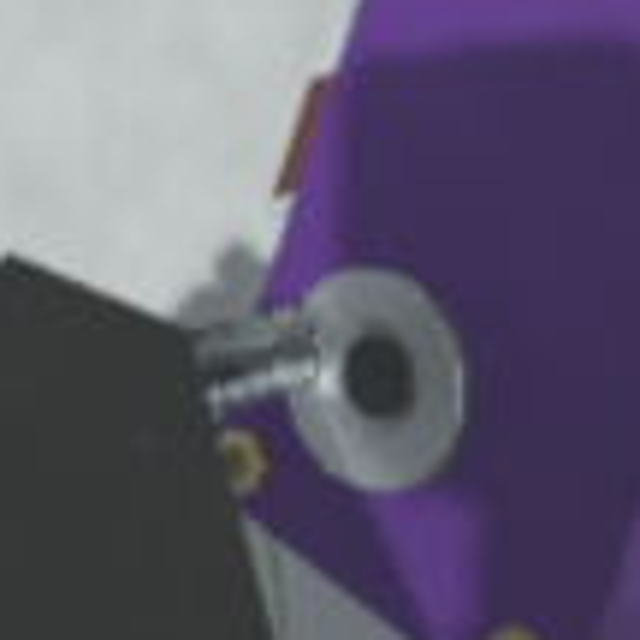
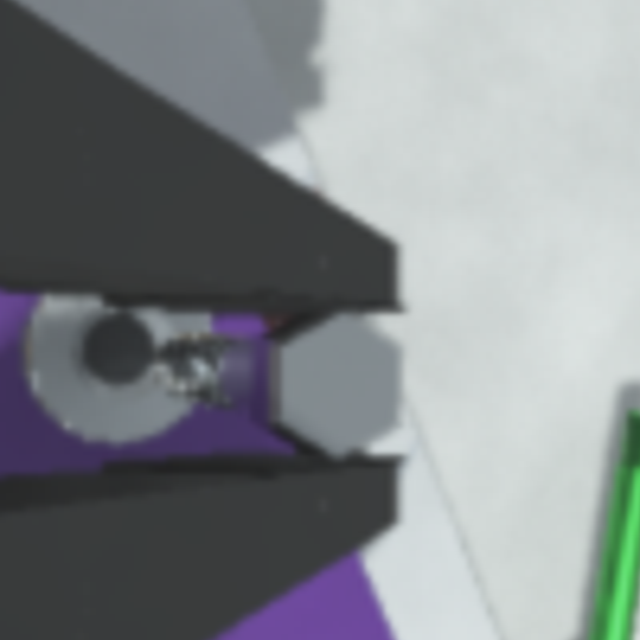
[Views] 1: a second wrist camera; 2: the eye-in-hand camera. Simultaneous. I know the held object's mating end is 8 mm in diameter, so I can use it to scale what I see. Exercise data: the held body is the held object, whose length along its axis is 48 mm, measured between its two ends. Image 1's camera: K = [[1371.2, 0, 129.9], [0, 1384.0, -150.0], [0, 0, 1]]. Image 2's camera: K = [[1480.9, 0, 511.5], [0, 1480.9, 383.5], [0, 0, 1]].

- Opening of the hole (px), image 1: [367, 377]
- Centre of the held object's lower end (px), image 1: [293, 346]
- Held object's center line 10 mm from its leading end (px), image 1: [234, 361]
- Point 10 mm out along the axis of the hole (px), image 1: [314, 382]
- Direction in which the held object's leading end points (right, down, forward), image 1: [0.68, 0.11, 0.73]
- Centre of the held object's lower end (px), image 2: [186, 366]
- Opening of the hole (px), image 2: [123, 350]
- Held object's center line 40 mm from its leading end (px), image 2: [307, 380]
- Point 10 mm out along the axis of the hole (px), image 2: [151, 360]
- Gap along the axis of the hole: 10.7 mm
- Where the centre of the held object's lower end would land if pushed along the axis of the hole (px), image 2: [155, 355]
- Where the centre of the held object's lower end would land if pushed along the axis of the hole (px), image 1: [350, 343]
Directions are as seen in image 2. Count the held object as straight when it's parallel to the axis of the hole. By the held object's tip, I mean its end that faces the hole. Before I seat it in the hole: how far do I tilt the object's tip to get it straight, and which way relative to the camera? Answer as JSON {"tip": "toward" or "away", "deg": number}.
{"tip": "toward", "deg": 6}
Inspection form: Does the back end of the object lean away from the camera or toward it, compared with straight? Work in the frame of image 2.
The back end leans 6° toward the camera.
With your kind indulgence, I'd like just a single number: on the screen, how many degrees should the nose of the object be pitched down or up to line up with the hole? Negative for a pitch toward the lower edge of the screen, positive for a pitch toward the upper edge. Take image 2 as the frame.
+3°
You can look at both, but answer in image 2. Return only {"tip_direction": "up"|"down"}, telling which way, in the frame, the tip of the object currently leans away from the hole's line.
{"tip_direction": "down"}
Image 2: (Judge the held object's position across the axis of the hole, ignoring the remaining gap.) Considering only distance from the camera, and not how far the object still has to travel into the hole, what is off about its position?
It is too far from the camera
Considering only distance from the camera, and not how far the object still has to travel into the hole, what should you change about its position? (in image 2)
Move it closer to the camera
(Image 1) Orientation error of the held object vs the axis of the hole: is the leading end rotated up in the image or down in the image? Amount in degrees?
Up, 6 degrees
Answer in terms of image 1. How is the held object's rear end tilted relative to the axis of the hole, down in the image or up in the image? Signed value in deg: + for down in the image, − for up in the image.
6
